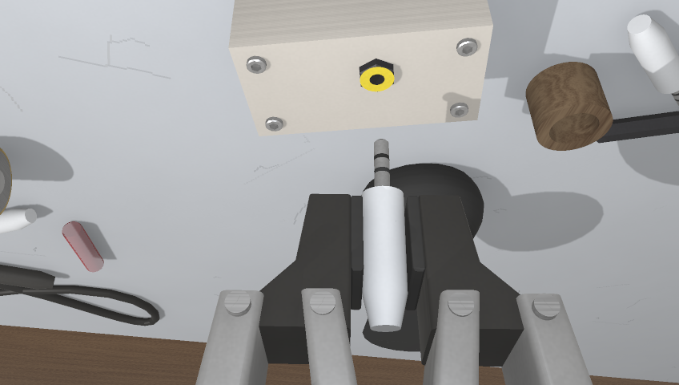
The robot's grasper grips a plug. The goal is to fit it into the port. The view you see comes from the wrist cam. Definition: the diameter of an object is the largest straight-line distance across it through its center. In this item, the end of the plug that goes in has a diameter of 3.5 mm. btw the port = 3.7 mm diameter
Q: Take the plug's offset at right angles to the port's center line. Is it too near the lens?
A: No

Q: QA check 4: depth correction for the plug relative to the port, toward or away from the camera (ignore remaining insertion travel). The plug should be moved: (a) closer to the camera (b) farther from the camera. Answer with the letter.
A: a

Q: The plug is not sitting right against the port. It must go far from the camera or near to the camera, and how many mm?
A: Near to the camera, by 3 mm.

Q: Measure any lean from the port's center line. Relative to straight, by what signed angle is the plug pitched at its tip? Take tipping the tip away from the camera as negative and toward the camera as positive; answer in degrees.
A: +6°

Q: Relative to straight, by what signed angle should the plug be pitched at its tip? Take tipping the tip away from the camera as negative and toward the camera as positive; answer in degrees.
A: -6°

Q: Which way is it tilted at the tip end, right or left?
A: right

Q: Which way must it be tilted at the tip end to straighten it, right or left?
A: left

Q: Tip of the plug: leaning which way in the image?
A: Right
